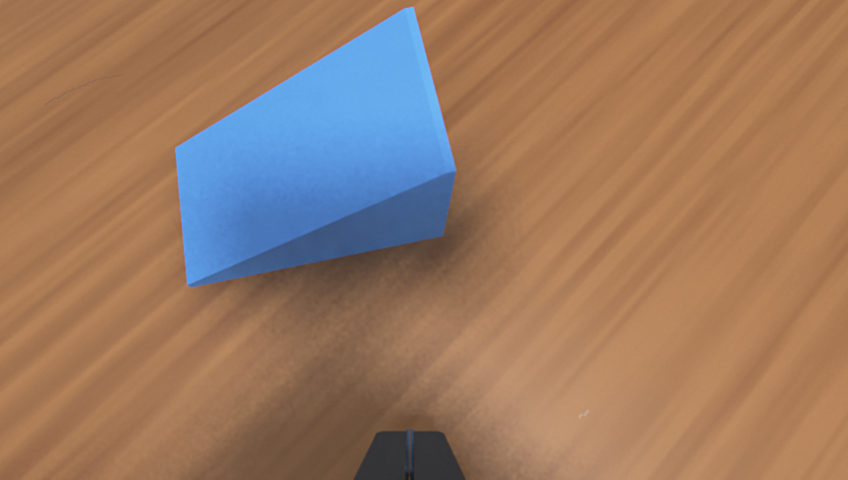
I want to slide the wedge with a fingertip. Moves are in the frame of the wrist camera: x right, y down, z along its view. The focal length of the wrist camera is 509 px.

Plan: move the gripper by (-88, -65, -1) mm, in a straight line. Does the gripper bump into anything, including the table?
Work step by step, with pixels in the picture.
Path of the gripper's tip: (410, 438) to (29, 160)
Height above the table: 13 mm to 31 mm
Nothing is in the way.
Answer: No.

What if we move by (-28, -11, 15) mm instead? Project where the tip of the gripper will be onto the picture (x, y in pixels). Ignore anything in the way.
(303, 373)

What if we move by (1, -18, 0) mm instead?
(415, 361)

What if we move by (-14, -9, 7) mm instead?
(353, 390)
